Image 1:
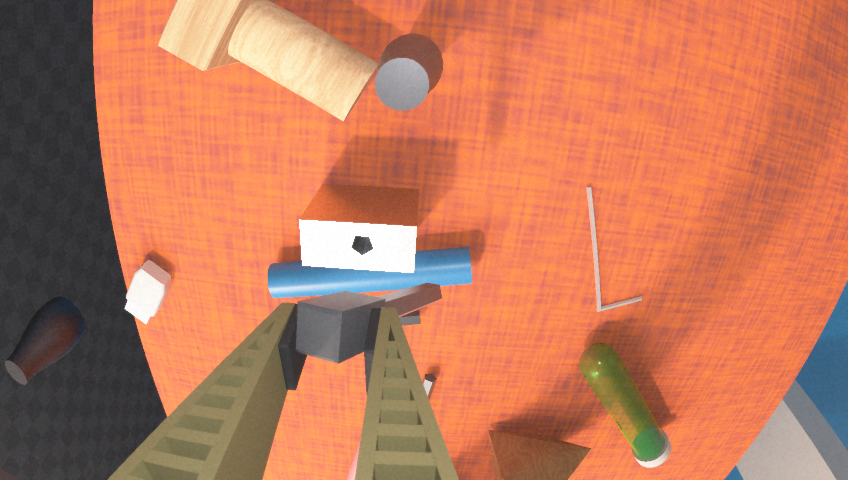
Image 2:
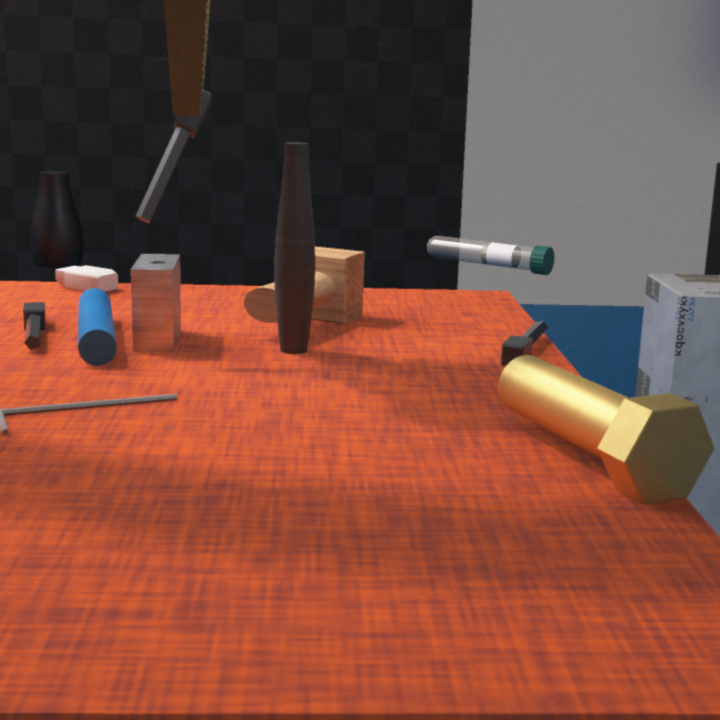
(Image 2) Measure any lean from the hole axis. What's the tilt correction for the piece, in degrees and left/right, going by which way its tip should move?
25° right
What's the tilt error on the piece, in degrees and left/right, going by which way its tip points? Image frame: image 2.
25° left
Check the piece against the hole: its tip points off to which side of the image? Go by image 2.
Left
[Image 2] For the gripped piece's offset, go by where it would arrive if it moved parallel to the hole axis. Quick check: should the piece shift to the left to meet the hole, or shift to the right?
It should shift to the right.
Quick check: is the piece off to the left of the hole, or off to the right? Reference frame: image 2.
It's off to the left.
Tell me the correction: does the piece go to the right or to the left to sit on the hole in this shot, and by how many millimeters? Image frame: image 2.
To the right, 7 millimeters
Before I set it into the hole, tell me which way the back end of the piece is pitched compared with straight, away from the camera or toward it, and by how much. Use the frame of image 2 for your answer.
Away from the camera by 21°
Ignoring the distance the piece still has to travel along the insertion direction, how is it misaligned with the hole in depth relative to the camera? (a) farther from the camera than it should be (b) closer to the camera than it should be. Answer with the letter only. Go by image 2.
b
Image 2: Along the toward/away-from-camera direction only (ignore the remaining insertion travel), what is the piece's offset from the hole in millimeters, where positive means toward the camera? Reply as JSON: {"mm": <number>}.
{"mm": 29}
